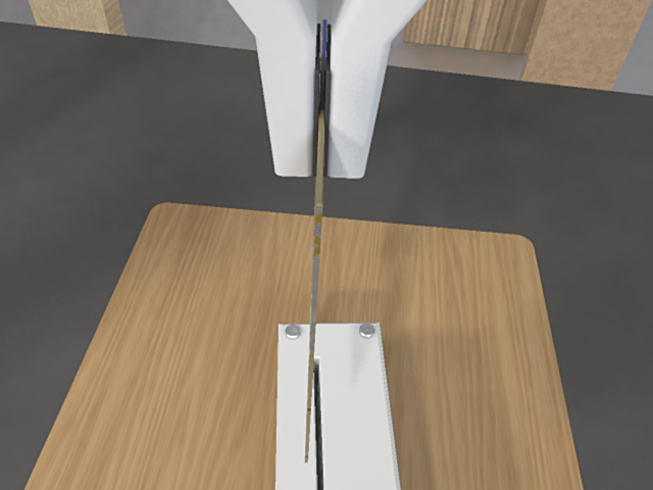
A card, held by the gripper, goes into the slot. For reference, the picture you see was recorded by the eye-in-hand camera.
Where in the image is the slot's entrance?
(318, 429)

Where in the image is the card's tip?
(309, 366)

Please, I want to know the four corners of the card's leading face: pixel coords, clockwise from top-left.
(310, 293), (313, 293), (308, 457), (304, 457)

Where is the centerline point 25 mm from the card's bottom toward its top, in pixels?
(312, 313)

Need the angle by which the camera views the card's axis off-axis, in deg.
31

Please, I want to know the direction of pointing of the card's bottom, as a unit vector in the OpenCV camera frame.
[-0.05, 0.68, 0.73]

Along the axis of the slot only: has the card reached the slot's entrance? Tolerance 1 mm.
No

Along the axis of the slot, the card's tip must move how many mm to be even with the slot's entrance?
41.4 mm

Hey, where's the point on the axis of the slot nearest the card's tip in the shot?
(321, 363)

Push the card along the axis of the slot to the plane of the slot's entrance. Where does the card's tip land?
(308, 432)

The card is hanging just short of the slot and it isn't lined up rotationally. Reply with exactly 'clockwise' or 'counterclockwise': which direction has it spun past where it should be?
clockwise

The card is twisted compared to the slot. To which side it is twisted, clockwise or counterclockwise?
Clockwise

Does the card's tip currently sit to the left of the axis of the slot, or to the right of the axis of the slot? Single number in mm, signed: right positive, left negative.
-3.3

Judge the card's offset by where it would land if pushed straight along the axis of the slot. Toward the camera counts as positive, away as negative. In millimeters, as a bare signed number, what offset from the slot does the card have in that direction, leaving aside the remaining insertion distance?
1.2

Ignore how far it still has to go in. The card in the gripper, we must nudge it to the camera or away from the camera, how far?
Away from the camera, 1.2 mm.
